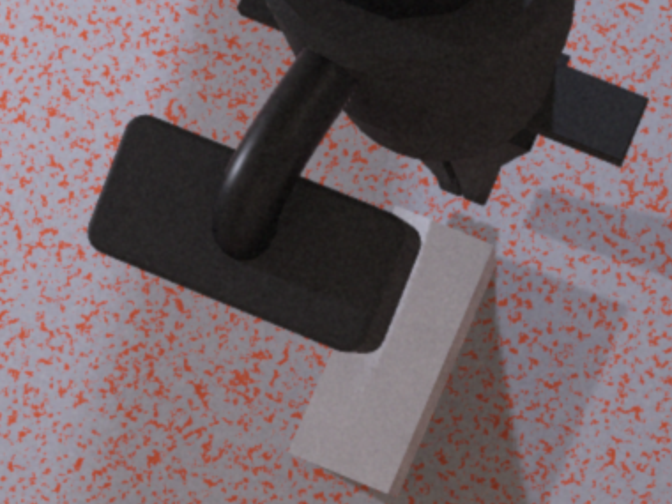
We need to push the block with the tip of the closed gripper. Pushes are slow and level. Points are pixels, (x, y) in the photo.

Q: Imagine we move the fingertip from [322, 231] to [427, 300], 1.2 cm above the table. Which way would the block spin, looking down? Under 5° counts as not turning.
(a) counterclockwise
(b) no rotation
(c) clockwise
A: c
